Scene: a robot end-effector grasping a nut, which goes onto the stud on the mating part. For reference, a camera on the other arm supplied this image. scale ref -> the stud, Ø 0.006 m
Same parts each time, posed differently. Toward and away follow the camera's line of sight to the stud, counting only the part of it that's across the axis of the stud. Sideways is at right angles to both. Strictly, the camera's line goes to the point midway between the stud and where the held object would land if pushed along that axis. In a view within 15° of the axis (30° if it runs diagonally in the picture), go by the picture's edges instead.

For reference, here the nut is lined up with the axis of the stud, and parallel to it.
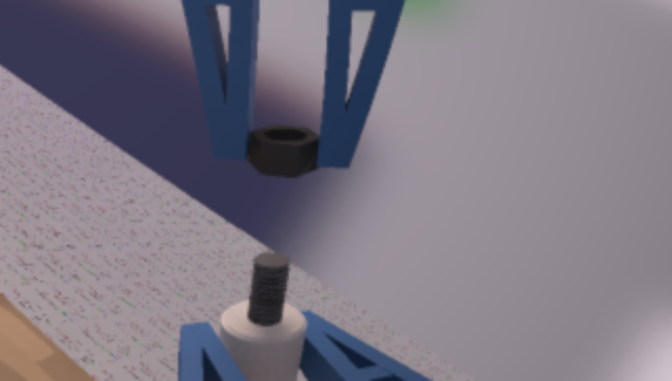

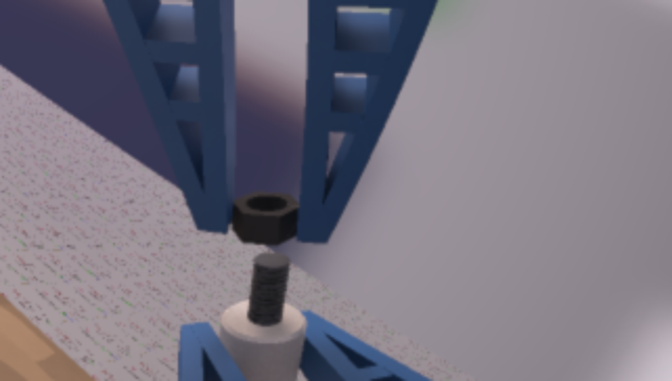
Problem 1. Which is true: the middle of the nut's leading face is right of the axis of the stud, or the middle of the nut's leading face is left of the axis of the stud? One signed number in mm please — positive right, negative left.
-1.7

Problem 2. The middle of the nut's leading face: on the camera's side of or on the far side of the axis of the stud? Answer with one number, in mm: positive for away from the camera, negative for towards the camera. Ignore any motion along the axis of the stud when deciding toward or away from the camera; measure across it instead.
0.9

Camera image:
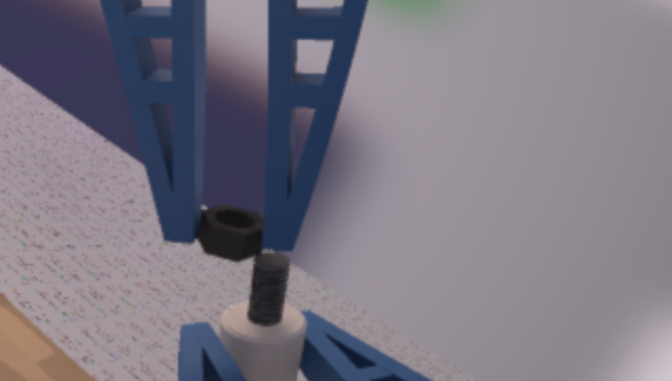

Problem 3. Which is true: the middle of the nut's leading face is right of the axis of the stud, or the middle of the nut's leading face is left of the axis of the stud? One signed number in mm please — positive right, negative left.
-7.3

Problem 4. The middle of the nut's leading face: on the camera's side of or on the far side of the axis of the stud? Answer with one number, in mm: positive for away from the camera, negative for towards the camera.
1.6

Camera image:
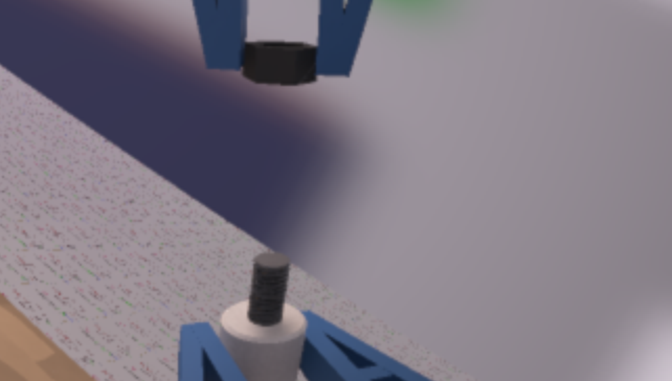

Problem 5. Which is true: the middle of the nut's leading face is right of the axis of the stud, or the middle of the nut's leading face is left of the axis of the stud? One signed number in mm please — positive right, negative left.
-1.5

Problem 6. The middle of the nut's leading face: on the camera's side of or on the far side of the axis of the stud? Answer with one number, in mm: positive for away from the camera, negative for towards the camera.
-3.5

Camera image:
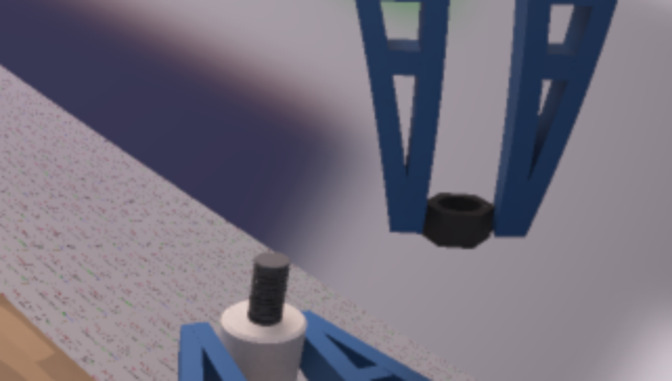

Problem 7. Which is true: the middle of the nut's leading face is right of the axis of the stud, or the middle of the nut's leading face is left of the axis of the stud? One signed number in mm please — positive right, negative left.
27.4

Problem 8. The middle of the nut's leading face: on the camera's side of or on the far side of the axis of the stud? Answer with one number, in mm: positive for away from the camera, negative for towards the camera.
-3.1
